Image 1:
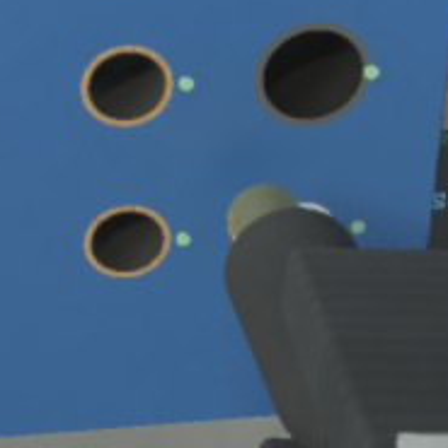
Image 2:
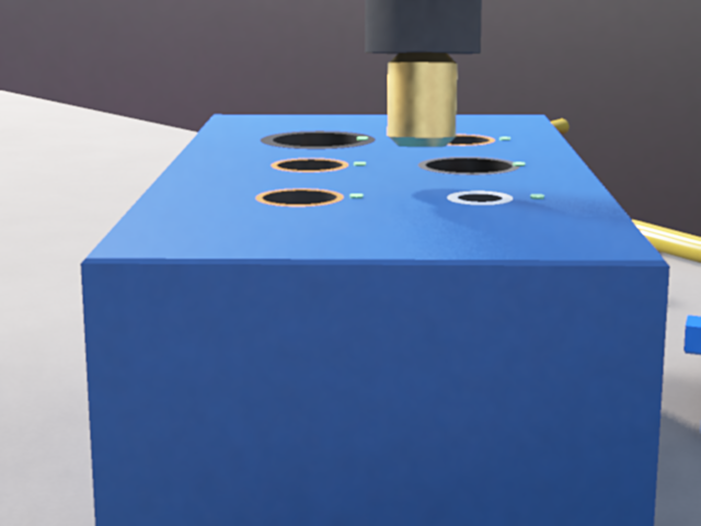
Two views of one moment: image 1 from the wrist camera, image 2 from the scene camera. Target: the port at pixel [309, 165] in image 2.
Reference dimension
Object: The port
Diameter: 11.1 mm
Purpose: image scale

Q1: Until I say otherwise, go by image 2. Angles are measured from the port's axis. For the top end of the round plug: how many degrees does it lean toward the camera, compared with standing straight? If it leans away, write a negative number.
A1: -7°
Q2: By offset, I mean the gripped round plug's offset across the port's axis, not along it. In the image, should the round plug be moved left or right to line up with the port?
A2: Left
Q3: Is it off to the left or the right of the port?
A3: right
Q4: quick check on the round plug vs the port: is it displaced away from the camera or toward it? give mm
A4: toward the camera, 18.1 mm
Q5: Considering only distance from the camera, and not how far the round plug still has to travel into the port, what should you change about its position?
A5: Move it farther from the camera
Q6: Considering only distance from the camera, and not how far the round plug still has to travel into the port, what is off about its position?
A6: It is too close to the camera
